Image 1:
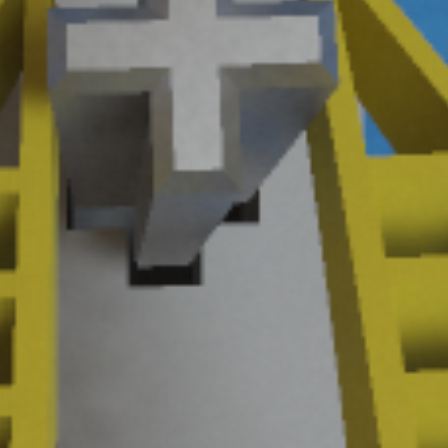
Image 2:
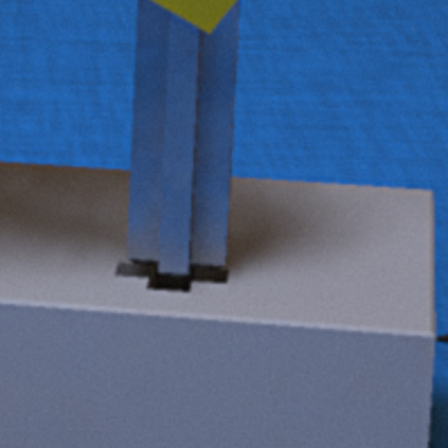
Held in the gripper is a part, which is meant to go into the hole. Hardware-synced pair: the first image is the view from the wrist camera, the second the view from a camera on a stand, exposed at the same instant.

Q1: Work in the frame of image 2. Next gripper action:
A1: It's lined up and straight, so guide it straight in.

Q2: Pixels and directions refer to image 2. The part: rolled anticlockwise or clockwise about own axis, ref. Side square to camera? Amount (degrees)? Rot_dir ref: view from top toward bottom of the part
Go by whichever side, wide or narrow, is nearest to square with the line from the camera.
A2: 3.5° clockwise

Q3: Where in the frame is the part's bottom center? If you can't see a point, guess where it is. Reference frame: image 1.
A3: (160, 181)

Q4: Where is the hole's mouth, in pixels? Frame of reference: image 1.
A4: (162, 189)

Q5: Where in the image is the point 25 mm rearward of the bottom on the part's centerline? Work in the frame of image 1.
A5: (168, 145)

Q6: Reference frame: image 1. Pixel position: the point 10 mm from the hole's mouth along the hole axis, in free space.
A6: (166, 177)

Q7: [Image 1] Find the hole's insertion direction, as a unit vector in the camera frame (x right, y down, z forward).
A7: [0.08, 0.27, 0.96]

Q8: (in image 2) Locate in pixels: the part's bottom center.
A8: (176, 264)

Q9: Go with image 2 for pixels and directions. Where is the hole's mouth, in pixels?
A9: (172, 273)

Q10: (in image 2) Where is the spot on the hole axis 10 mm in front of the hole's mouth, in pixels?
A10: (174, 217)

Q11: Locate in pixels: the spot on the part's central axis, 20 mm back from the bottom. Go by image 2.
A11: (181, 152)

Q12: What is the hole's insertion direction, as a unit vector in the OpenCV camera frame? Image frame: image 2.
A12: [0.00, 0.97, 0.26]

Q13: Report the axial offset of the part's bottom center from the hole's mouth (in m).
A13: 0.0016

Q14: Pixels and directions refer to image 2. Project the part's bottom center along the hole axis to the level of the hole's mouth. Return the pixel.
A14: (176, 272)

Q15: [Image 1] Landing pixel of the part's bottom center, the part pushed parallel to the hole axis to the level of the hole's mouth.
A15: (159, 183)

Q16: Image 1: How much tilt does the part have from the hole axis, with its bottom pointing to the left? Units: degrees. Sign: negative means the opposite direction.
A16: 0.0
